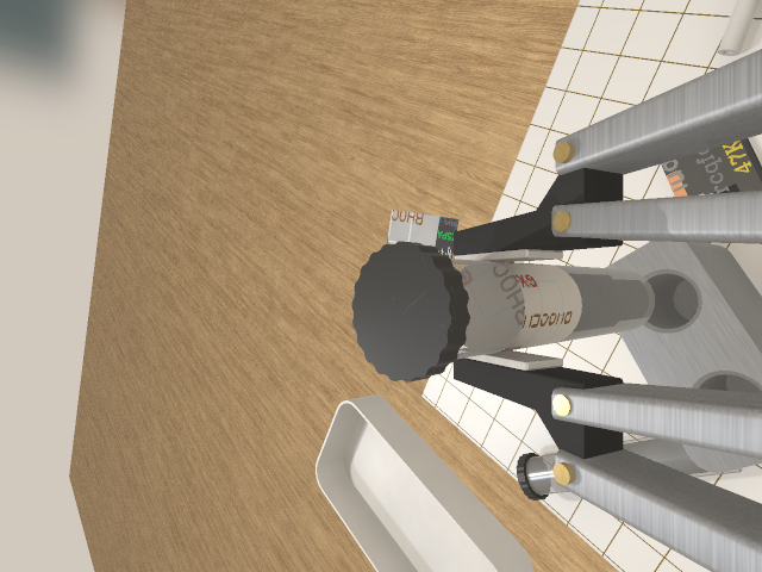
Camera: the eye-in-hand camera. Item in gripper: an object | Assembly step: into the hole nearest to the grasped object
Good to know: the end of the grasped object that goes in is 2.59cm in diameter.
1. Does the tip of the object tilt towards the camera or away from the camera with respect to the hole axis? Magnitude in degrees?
0.0 degrees

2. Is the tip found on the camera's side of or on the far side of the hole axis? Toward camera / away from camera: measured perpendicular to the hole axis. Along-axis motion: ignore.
Far side

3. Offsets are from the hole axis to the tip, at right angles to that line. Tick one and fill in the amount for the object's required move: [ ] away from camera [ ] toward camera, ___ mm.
Toward camera, 3 mm
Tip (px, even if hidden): (622, 300)
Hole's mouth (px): (664, 301)
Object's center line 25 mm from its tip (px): (596, 301)
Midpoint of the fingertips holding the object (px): (470, 305)
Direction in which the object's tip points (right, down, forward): [0.73, 0.00, 0.68]
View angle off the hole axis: 16.6 degrees
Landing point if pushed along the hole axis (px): (657, 298)
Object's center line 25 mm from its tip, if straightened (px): (596, 301)
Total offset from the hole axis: 3 mm
